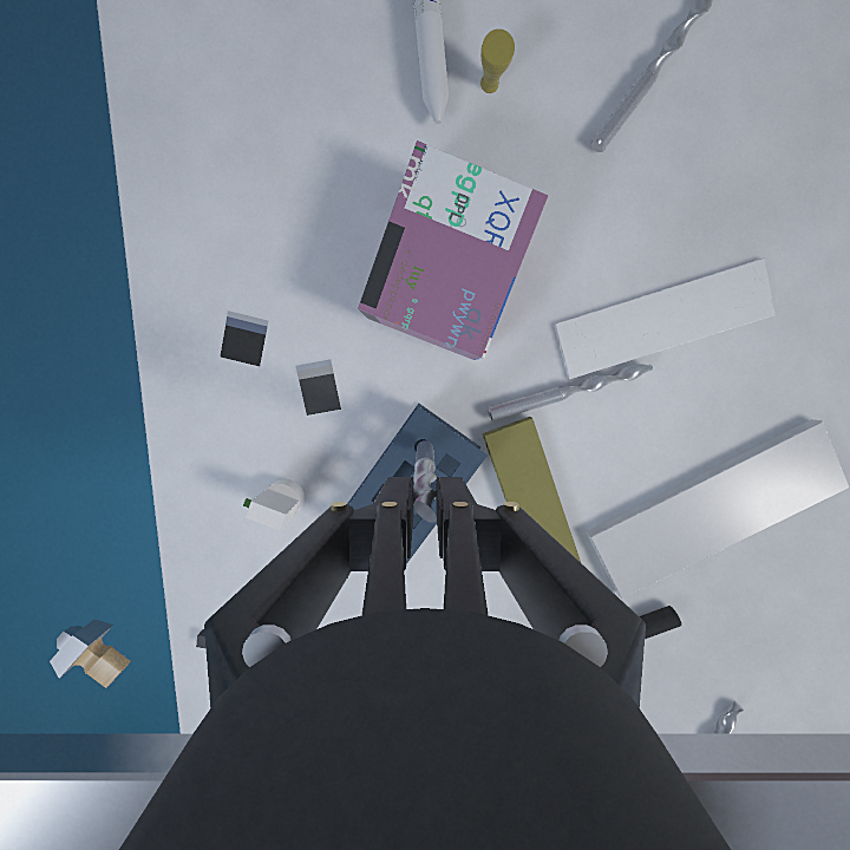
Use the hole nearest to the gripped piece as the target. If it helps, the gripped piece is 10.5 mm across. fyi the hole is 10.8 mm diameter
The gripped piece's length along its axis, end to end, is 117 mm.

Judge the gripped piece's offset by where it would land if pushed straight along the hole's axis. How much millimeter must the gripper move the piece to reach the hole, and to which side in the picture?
1.6 mm to the left
